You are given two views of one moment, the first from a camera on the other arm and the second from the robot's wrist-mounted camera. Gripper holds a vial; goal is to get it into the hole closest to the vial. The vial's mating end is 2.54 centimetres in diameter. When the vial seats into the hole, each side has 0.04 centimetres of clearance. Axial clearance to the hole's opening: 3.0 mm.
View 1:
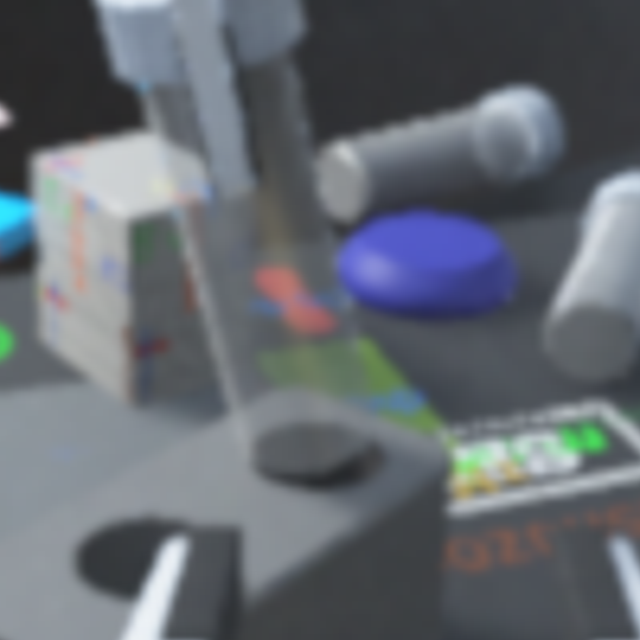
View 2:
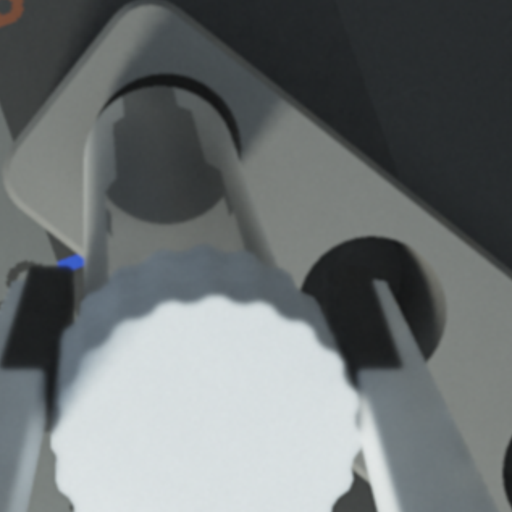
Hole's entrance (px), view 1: (316, 455)
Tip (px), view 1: (311, 438)
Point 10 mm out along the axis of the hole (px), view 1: (318, 408)
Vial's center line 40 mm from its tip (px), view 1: (261, 250)
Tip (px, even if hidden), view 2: (158, 156)
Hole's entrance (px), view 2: (165, 148)
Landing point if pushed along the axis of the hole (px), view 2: (158, 155)
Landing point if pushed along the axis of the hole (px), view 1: (310, 452)

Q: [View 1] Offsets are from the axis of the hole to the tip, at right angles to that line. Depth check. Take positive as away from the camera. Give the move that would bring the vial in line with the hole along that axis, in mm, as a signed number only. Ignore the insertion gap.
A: -1

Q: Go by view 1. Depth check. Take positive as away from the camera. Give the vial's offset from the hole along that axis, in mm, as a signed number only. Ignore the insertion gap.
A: +1

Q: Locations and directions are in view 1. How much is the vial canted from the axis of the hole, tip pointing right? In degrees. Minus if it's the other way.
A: +14.0

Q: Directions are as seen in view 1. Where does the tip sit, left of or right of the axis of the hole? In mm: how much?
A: Left, 1 mm

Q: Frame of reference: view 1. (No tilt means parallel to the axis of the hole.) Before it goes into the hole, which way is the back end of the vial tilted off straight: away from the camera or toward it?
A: The back end is tilted 3.0° toward the camera.

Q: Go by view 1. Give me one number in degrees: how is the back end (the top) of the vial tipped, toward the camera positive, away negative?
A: +3.0°
